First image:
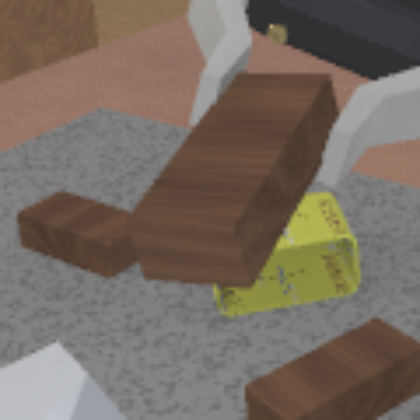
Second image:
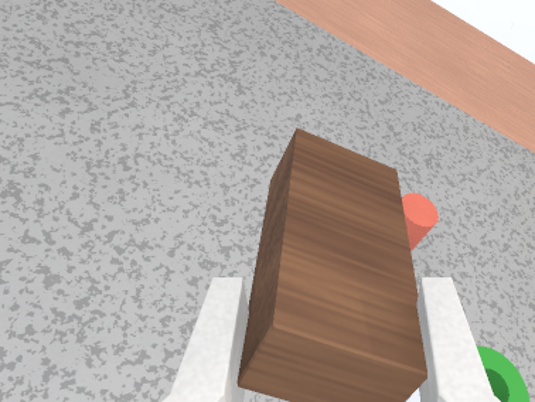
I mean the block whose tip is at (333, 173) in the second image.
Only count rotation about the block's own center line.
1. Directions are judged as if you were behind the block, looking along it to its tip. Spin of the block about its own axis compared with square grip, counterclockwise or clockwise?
clockwise
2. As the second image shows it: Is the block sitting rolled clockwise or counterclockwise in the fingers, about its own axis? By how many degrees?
clockwise, 26°
